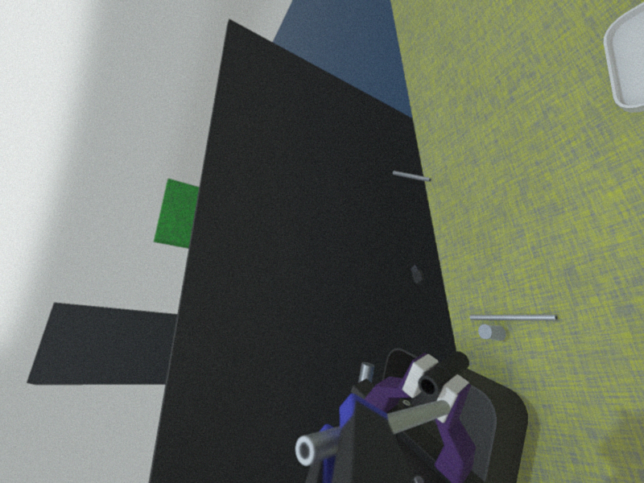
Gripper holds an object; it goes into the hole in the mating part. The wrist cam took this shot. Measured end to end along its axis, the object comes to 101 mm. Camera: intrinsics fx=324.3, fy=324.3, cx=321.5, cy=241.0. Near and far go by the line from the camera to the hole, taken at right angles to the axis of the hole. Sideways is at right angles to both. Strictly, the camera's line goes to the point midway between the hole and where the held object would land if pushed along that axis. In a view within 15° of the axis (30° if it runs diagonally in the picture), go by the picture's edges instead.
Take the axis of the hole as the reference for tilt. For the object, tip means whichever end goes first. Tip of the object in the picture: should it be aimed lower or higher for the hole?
higher
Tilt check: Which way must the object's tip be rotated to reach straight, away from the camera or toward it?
The tip must be rotated 18° toward the camera.
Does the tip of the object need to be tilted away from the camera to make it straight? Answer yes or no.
no
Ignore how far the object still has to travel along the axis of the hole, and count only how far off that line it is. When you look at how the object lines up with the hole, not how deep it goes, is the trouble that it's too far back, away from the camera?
No
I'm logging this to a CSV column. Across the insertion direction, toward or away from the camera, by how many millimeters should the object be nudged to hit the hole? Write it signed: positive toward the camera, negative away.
-3.5
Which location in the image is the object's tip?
(443, 407)
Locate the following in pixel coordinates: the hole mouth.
(427, 386)
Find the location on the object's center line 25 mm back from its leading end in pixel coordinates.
(422, 413)
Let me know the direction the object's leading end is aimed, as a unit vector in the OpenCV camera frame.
[0.64, 0.26, 0.72]
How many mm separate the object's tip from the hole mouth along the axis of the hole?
5.5 mm
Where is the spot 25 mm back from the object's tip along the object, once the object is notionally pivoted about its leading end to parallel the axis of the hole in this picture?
(417, 432)
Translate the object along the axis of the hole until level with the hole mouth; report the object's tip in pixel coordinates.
(448, 402)
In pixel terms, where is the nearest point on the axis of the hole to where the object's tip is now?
(422, 390)
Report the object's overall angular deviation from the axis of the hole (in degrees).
20°
